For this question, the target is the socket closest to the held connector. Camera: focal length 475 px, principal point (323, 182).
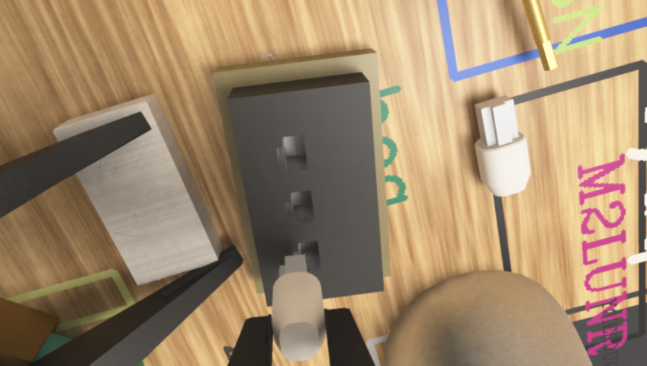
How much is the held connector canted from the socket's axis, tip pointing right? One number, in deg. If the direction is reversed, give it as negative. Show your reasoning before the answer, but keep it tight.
Tip at (296, 270)
30 mm back along its center line: (299, 327)
If it were straight, that would be at (298, 331)
The difference has a component of 0.6 px right
At about 3.62 px/mm, that's 0.6 / 3.62 = 0.2 mm
Its rear end leans asin(0.2 / 30) = 0° that way
Final answer: 0
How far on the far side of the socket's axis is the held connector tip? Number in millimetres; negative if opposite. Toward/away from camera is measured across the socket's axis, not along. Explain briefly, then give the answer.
Tip at (296, 270), socket at (309, 256)
Gap along the axis ≈ 8.5 mm
Pushed straight in, it lands at (296, 256)
Its miss has a component of 1.0 px closer to the camera
Scale that way ≈ 2.43 px/mm
Offset = 1.0 / 2.43 = 0.4 mm
Final answer: -0.4
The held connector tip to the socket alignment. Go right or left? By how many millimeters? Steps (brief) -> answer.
Tip at (296, 270), socket at (309, 256)
Gap along the axis ≈ 8.5 mm
Pushed straight in, it lands at (296, 256)
Its miss has a component of 13.5 px left
Scale that way ≈ 2.85 px/mm
Offset = 13.5 / 2.85 = 4.7 mm
Final answer: 4.7 mm right
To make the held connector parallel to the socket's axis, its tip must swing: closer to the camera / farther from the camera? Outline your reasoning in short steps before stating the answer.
If it were straight, the held connector would be seen about 34° from end-on
It's seen about 31° from end-on
Its rear end leans 34 - 31 = 3° closer to the camera, so its tip points farther from the camera
Final answer: Closer
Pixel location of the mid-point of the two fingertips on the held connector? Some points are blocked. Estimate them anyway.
(298, 318)
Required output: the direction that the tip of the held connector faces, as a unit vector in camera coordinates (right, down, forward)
[-0.08, -0.36, 0.93]
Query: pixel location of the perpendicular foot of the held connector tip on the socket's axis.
(310, 270)
